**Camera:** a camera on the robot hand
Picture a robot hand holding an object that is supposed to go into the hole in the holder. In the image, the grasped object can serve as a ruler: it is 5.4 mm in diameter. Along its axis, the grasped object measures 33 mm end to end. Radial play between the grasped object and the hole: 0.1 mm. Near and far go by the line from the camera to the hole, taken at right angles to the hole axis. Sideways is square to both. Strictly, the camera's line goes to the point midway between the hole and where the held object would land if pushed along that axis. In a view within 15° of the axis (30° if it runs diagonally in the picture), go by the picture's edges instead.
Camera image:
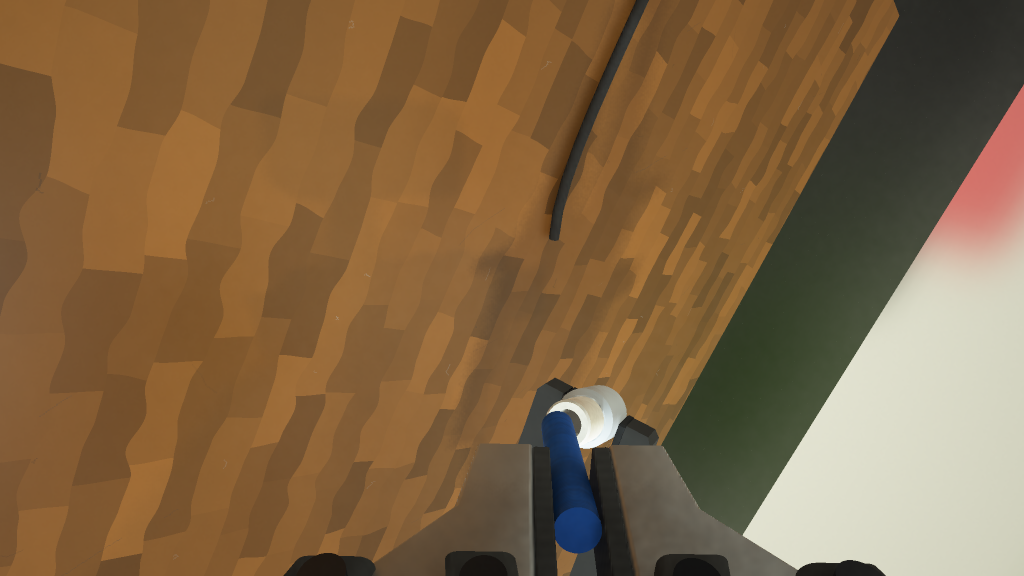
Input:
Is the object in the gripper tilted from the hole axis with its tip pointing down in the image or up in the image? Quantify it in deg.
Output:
20° up
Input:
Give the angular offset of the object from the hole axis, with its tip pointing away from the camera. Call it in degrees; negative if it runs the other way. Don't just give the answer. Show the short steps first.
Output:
Tip at (557, 426)
30 mm back along its center line: (575, 517)
If it were straight, that would be at (472, 456)
The difference has a component of 66.2 px closer to the camera
At about 7.54 px/mm, that's 66.2 / 7.54 = 8.8 mm
Its tail end leans asin(8.8 / 30) = 17° that way, so its tip points farther from the camera
Answer: +17
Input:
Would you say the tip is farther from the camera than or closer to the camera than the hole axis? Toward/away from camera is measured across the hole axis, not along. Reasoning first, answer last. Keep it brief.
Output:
Tip at (557, 426), hole at (566, 424)
Gap along the axis ≈ 10.5 mm
Pushed straight in, it lands at (576, 419)
Its miss has a component of 10.7 px closer to the camera
Scale that way ≈ 5.0 px/mm
Offset = 10.7 / 5.0 = 2.1 mm
Answer: Closer
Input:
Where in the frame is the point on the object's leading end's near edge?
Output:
(571, 419)
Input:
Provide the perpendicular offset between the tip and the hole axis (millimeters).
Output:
2.2
